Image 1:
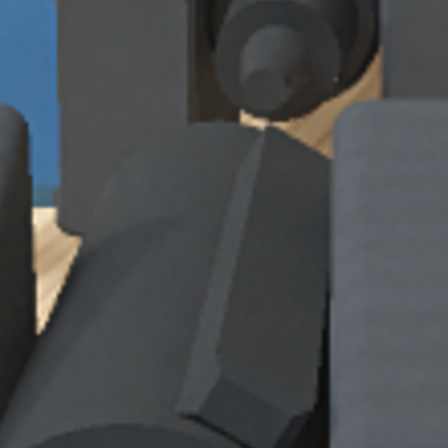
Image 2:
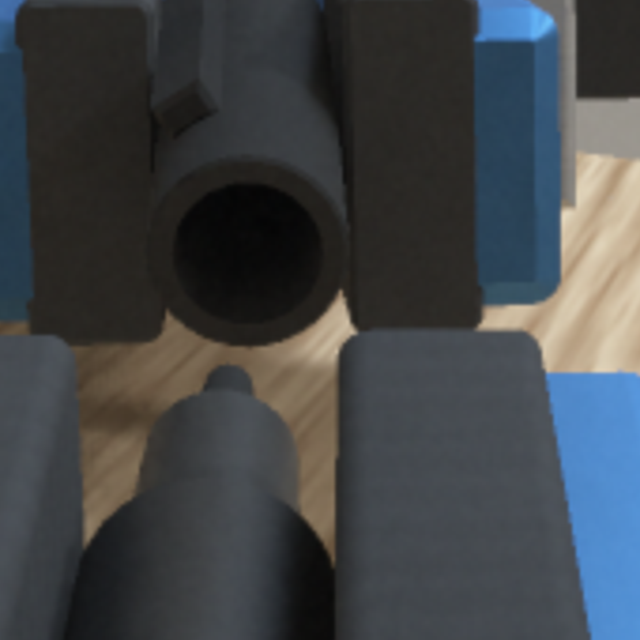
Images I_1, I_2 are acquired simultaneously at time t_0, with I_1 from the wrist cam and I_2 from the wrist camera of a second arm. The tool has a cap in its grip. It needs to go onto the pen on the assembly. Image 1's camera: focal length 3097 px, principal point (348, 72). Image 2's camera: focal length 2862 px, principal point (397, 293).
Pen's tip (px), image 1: (264, 90)
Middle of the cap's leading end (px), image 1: (220, 246)
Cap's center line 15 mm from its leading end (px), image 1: (198, 331)
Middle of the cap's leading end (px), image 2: (247, 254)
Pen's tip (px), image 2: (228, 386)
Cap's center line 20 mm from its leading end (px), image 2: (248, 153)
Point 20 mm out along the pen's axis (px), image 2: (242, 253)
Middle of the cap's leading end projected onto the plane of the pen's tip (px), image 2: (230, 430)
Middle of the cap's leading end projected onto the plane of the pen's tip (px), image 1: (264, 132)
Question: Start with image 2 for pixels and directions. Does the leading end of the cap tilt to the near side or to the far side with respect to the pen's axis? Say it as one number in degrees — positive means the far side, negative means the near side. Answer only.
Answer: -0.5
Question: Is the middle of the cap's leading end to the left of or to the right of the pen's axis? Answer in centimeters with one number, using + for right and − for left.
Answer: 0.03
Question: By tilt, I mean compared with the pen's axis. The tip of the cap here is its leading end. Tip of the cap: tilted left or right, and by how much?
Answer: Right by 1.8°
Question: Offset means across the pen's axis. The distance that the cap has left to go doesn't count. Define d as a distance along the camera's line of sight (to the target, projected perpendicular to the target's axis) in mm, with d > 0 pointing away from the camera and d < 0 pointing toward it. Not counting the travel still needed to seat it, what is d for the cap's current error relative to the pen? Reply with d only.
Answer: 2.4
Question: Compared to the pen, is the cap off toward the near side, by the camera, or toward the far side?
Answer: Toward the far side, 2.4 mm.
